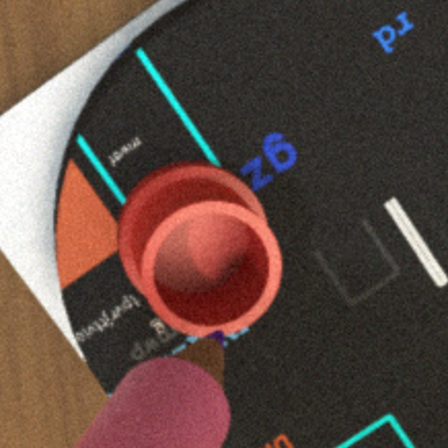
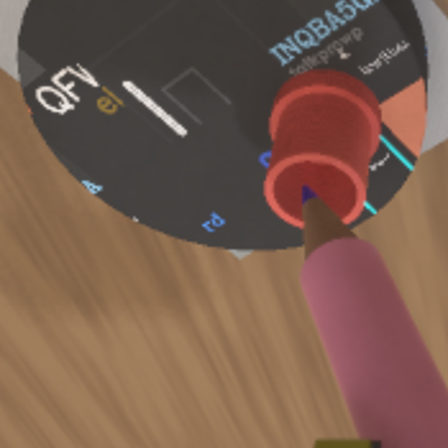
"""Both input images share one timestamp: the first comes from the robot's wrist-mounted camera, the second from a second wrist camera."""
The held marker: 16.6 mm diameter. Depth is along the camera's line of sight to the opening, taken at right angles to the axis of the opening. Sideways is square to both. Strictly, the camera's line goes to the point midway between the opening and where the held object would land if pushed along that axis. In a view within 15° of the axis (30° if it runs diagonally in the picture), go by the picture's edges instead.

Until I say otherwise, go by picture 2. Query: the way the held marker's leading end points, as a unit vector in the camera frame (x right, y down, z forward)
[-0.34, -0.60, 0.73]

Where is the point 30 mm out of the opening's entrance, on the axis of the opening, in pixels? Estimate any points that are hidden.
(300, 287)

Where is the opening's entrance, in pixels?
(315, 193)

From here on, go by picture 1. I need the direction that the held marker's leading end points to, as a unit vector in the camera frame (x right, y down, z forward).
[0.34, -0.36, 0.87]

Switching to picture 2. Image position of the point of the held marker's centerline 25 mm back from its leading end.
(334, 254)

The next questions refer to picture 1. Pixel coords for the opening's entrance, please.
(211, 270)

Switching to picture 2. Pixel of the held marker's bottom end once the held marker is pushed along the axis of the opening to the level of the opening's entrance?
(309, 164)

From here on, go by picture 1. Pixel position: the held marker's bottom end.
(219, 334)

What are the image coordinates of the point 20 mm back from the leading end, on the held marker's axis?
(190, 381)

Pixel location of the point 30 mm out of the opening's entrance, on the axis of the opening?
(239, 318)

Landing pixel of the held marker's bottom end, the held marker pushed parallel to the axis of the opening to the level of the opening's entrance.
(212, 320)

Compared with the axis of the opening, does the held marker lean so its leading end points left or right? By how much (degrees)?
20° right

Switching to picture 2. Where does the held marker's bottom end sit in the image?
(305, 188)

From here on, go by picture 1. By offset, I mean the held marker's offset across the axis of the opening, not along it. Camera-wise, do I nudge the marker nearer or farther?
nearer

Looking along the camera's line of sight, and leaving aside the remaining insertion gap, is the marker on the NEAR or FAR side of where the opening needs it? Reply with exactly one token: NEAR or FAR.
FAR

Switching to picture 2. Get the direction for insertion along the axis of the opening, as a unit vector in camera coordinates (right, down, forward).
[0.00, -0.71, 0.70]

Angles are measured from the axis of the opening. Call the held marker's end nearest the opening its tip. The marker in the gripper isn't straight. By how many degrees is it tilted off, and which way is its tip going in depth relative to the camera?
11°, tip away from the camera

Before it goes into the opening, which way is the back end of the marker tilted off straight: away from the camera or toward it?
The back end is tilted 11° toward the camera.
